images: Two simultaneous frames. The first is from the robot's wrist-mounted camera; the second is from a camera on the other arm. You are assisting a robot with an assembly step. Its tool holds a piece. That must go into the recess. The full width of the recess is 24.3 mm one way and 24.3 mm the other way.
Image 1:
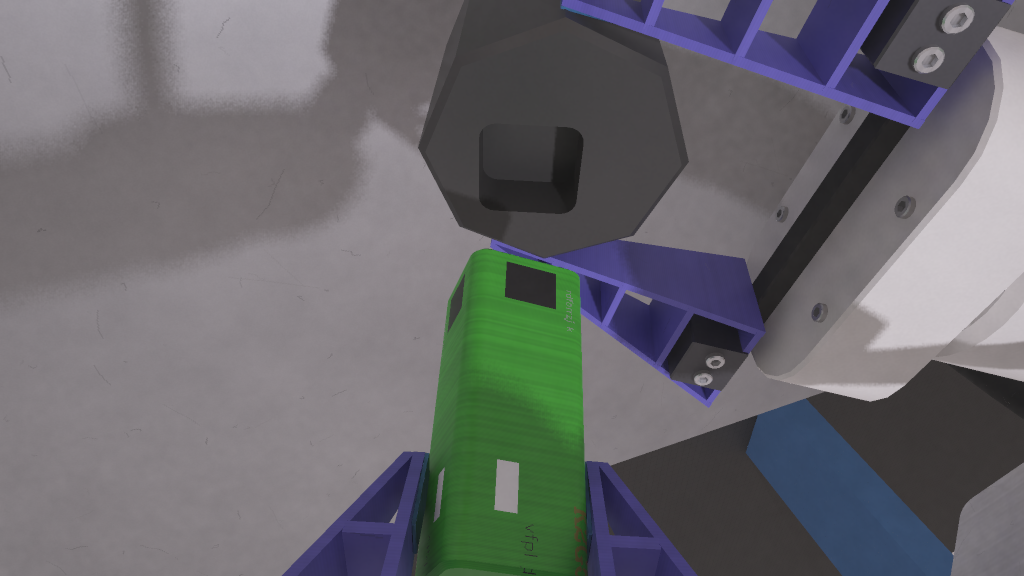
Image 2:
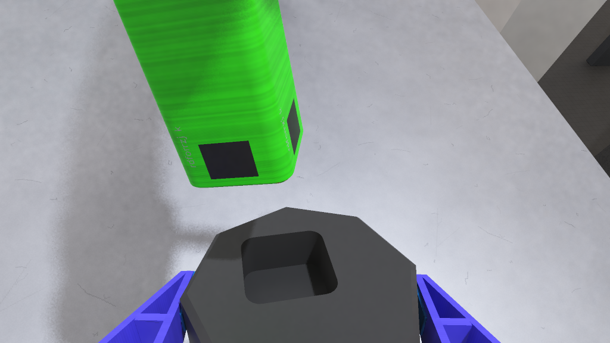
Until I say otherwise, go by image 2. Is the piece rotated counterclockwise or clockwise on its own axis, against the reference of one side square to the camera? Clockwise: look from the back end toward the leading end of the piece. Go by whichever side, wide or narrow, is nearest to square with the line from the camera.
clockwise
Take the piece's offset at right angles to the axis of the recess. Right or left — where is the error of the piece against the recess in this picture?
Left
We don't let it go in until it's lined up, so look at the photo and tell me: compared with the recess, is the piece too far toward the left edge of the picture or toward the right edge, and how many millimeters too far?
Toward the left edge, 8.1 mm
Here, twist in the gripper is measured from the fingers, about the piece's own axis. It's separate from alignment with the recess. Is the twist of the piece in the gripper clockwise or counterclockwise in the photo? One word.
clockwise
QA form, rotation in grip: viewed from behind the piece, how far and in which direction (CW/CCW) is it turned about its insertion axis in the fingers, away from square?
18° CW
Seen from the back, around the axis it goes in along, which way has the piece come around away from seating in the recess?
Clockwise
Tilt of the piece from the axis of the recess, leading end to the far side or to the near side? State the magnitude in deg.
far side, 1°
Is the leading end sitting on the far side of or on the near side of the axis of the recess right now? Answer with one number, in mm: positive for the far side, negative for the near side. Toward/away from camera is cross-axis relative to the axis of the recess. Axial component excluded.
1.8
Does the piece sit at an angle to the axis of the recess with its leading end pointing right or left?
right
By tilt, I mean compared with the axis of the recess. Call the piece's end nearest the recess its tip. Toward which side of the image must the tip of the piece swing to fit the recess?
Left
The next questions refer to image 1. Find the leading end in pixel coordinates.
(511, 288)
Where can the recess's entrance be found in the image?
(529, 171)
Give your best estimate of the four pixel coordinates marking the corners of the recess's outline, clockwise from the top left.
(479, 122), (585, 128), (574, 214), (478, 209)
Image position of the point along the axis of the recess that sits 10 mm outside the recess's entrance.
(528, 194)
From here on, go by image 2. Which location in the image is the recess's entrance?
(287, 263)
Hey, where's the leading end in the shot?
(250, 157)
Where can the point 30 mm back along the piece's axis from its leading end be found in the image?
(211, 25)
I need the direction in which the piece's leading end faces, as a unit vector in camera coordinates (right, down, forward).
[0.16, 0.80, 0.57]
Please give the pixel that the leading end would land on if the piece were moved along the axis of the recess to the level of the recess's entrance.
(257, 260)
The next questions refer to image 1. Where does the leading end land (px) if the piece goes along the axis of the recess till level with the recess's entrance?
(517, 197)
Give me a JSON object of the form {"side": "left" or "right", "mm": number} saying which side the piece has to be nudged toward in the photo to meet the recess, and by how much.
{"side": "right", "mm": 2.7}
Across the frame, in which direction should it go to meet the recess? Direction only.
right
